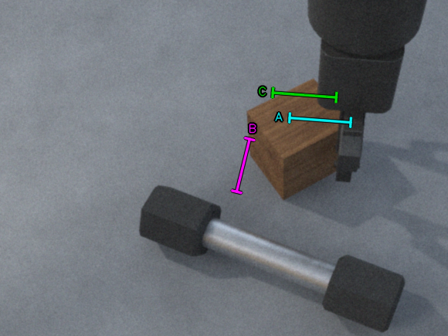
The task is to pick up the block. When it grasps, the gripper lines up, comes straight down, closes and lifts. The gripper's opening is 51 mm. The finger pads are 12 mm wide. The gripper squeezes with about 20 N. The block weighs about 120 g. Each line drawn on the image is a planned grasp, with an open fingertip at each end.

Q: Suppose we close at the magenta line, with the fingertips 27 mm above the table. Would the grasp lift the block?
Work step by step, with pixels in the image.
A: Open fingertips: (236, 191) and (249, 139)
Way in: a finger hits the block at (254, 114).
Answer: No.
